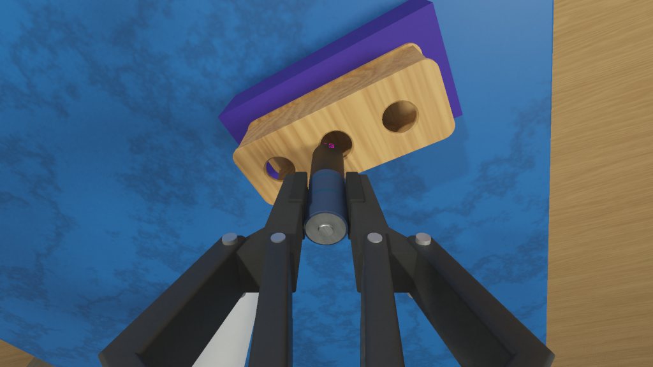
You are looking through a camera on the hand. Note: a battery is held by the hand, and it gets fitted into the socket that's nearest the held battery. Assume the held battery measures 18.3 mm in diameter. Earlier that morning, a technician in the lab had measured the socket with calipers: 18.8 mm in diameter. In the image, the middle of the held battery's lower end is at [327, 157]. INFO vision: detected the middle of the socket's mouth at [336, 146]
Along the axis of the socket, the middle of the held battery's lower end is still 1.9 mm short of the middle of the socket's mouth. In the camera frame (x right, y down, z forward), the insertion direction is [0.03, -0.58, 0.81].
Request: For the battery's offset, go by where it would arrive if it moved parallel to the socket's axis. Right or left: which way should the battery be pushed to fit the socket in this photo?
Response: It should be pushed to the right.

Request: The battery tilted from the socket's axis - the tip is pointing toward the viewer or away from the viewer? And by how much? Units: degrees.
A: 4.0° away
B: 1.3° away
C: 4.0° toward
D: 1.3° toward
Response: A

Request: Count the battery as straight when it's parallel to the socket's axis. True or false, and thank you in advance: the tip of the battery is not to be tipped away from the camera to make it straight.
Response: True

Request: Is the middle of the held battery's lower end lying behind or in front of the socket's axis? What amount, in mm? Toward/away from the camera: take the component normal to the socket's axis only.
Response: Behind, 6.3 mm

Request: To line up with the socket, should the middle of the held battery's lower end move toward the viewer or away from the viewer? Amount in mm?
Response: Toward, 6.3 mm
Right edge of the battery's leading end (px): [343, 157]
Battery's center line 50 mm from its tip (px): [326, 207]
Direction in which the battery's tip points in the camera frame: [0.02, -0.52, 0.85]
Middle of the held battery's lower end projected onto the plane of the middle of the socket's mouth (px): [327, 155]
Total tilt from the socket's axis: 4.0°
